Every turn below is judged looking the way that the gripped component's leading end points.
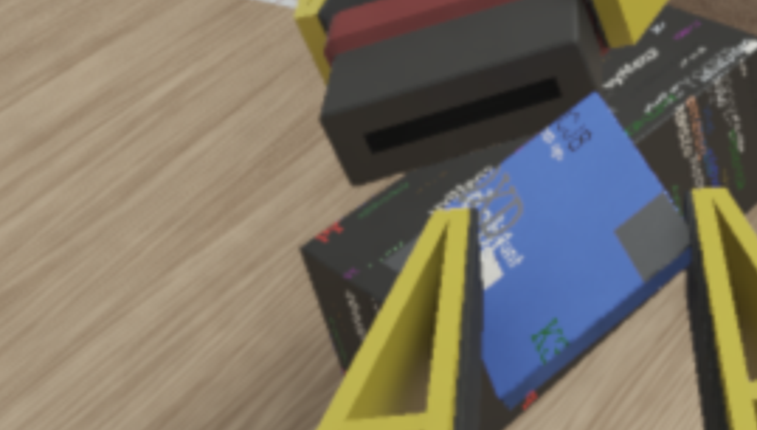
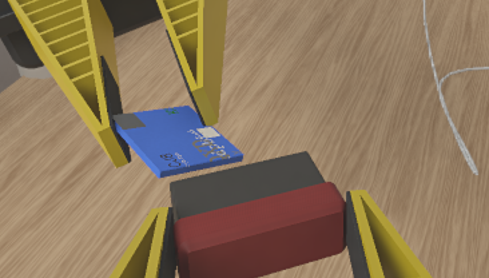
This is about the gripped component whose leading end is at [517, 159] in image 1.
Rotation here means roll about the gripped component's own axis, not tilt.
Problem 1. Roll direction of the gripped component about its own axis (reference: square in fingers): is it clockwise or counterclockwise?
Counterclockwise

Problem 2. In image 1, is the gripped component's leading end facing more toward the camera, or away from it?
Away

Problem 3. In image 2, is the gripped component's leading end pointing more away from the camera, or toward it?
Toward

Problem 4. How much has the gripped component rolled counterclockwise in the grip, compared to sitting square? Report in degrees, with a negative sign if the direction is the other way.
30
